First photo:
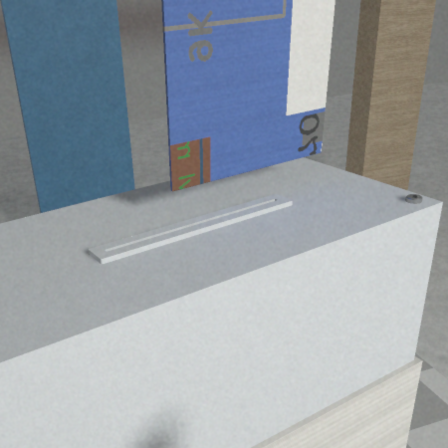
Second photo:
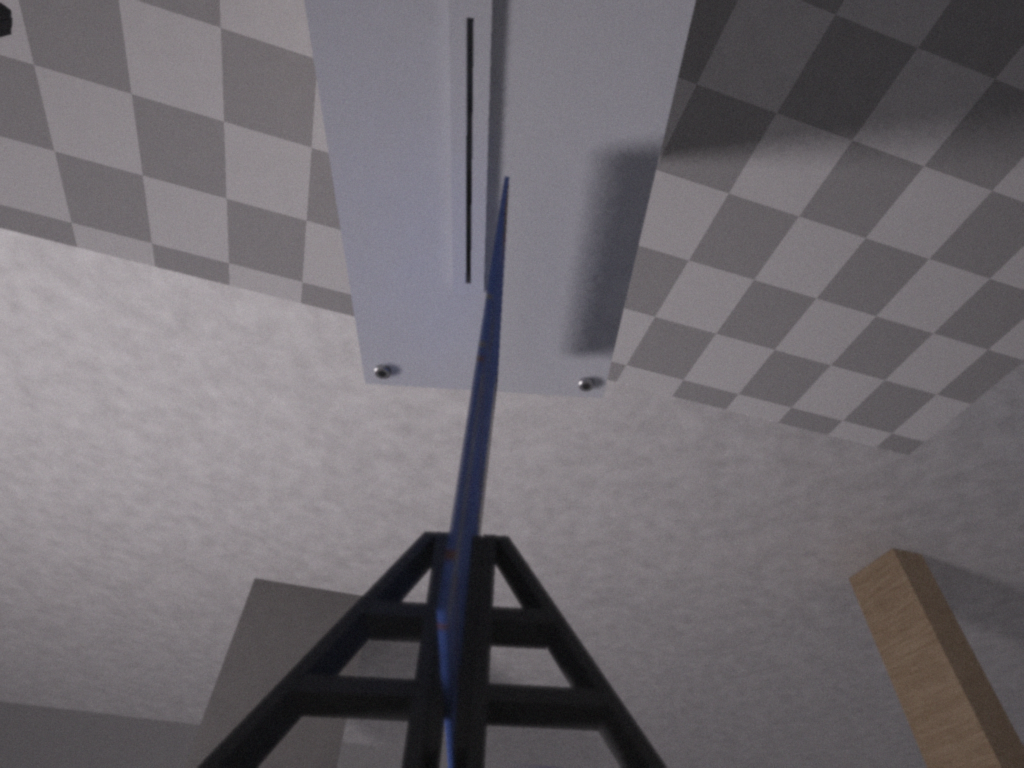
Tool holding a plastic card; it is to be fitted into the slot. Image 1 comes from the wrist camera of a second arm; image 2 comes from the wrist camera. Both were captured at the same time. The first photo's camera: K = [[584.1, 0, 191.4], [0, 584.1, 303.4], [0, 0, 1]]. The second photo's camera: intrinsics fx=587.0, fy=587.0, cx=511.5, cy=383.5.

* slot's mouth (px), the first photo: (197,223)
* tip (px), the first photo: (251,170)
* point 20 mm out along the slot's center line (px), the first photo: (194,148)
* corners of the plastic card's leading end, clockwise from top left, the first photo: (175,189), (315,153), (317,153), (176,190)
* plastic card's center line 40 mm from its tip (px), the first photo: (255,16)
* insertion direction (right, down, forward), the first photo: [0.04, 0.86, 0.51]
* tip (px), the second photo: (500,292)
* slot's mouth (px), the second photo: (469,171)
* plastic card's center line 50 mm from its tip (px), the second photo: (478,471)
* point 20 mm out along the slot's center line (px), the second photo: (460,219)
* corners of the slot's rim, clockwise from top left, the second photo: (466,24), (473,25), (470,279), (465,279)
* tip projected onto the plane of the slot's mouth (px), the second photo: (502,274)
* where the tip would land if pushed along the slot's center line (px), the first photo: (251,194)

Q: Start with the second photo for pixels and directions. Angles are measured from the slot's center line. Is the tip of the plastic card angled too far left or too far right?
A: Too far right

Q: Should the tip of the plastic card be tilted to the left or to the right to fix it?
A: The tip should be tilted to the left.

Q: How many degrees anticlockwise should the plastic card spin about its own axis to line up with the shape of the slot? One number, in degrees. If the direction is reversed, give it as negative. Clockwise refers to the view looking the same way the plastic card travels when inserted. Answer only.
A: 0

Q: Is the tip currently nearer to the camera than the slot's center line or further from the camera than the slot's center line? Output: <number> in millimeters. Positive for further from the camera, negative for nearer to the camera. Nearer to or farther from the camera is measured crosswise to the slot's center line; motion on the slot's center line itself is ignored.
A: +23.5

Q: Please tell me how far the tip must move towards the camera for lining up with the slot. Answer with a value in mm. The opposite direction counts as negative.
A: +23.5

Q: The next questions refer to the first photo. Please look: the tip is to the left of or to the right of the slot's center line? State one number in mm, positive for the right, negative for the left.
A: +15.0

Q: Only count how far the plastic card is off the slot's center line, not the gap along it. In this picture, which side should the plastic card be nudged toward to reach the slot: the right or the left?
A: It should be nudged toward the left.

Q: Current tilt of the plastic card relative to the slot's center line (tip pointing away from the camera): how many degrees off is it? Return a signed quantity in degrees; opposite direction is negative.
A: +1

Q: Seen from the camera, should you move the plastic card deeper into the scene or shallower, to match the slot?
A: Shallower
